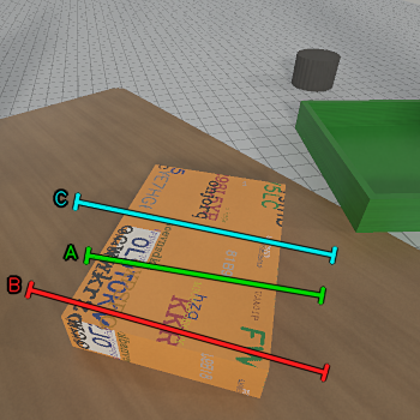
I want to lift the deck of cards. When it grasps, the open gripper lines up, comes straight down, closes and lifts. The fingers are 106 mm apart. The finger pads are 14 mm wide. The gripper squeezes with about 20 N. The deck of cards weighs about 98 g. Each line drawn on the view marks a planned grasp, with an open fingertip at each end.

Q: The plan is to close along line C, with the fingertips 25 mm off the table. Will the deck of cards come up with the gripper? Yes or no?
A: No
